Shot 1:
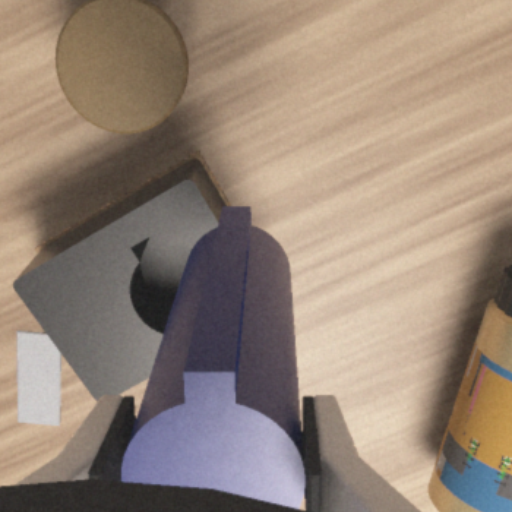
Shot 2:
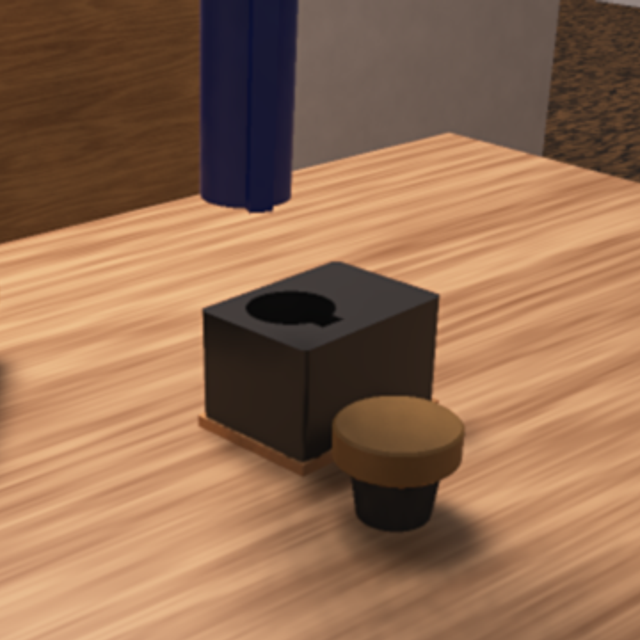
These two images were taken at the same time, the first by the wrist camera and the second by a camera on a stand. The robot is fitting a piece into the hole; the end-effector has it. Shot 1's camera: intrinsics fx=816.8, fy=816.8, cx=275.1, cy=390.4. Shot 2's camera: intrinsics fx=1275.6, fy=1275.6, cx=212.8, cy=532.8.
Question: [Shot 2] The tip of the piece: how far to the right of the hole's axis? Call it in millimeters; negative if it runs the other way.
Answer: -15
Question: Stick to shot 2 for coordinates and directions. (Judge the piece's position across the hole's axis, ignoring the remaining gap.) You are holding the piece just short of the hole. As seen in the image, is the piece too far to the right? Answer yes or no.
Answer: No
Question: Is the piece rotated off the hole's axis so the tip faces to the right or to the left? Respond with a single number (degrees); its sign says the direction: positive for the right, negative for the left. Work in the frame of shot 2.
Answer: -2
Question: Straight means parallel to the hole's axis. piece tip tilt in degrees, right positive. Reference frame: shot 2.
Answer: -2
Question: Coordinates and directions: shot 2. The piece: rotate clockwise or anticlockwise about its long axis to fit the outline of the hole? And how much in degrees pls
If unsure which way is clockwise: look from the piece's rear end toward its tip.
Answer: 29 degrees anticlockwise
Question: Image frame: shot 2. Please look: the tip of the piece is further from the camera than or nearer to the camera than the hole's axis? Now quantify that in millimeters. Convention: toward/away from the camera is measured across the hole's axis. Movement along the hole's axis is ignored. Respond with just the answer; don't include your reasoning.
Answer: 25 mm nearer
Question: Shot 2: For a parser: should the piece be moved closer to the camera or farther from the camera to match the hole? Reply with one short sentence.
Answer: It should be moved farther from the camera.
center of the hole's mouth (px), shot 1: (177, 292)
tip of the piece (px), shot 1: (238, 275)
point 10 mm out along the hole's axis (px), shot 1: (175, 301)
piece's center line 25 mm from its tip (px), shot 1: (234, 306)
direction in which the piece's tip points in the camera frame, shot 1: [0.00, -0.43, 0.90]
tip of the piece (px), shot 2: (245, 195)
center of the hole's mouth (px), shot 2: (290, 307)
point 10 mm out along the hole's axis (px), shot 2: (291, 280)
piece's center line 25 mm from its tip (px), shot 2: (247, 115)
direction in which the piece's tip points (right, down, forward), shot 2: [-0.01, 0.86, 0.51]
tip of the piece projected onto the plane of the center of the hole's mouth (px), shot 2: (246, 335)
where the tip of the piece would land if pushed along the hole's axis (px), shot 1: (239, 232)
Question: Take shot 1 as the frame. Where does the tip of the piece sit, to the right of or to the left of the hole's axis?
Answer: right
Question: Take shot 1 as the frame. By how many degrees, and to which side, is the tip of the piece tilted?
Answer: 2° to the right
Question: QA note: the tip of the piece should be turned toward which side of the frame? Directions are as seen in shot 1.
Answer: Left
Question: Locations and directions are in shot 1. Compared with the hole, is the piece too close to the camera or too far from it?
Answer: Too close
